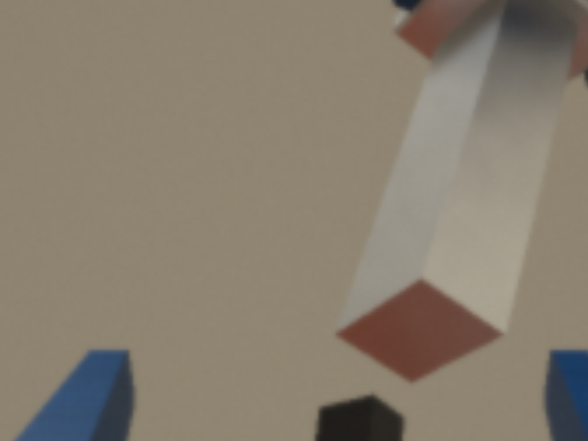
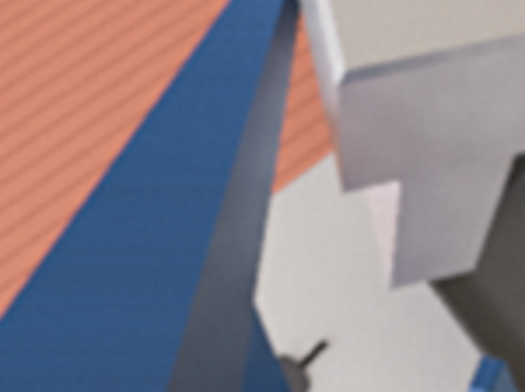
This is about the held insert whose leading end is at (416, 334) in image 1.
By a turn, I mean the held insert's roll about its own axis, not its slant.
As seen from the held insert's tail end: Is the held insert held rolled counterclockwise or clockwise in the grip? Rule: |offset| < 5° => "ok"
Counterclockwise
